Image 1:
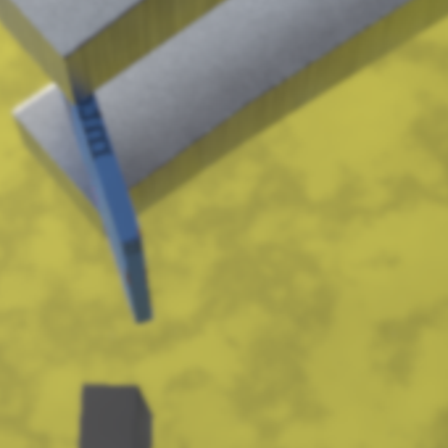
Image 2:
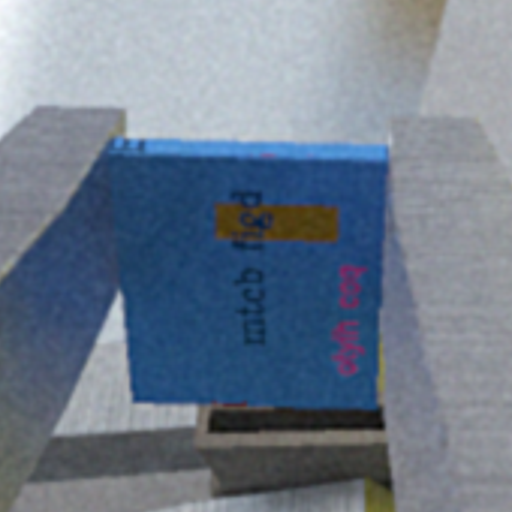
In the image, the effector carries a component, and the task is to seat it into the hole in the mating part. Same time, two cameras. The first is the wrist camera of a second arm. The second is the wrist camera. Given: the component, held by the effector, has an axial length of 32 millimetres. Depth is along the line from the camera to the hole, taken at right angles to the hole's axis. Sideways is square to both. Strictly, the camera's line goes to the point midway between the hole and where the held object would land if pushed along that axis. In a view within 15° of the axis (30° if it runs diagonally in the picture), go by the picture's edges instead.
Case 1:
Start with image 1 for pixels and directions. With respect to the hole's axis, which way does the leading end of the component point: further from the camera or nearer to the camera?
Nearer

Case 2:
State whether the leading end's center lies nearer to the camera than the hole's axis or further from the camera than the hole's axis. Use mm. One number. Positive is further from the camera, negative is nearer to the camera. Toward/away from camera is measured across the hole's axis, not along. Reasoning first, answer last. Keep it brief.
Image 1: leading end at [139, 286], hole at [121, 401]
Image 2: leading end at [255, 398], hole at [321, 418]
Let g be the gap along the axis, d the offset away from image 1's camera, and s the offset to the right in image 1
s ≈ 1.2 mm
In image 1 it looks 11.6 mm out along the axis: 0.99 g - 0.11 d = 11.6
In image 2 it looks -5.1 mm across the axis (right is positive): 0.93 d - 0.36 s = -5.1
Solving: g = 11.2 mm, d = -5.0 mm
Answer: -5.0

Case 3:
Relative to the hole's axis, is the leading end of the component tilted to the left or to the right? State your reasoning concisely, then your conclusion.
Leading end at [139, 286]
20 mm back along its center line: [84, 117]
If it were straight, that would be at [147, 99]
The difference has a component of 63.5 px to the left
At about 9.61 px/mm, that's 63.5 / 9.61 = 6.6 mm
Its tail end leans asin(6.6 / 20) = 19° that way, so its leading end points to the right
Answer: Right

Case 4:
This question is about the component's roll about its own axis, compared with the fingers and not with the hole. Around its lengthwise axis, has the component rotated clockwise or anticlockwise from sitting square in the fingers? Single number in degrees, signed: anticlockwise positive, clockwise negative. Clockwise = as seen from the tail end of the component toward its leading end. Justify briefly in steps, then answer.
Across its leading end, its midline runs from [129, 289] to [149, 283]
Square in the fingers, that would run from [129, 289] to [149, 283]
So it's rolled about 0°
Answer: 0
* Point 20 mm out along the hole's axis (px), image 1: [130, 214]
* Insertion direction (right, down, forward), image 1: [-0.02, 0.98, -0.19]
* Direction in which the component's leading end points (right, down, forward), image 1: [0.33, 0.90, -0.28]
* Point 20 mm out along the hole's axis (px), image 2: [291, 347]
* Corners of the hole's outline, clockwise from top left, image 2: [209, 408], [437, 403], [437, 428], [206, 434]
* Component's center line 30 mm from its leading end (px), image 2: [249, 165]
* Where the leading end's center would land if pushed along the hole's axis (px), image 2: [274, 435]
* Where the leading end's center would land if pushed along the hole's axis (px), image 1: [134, 395]
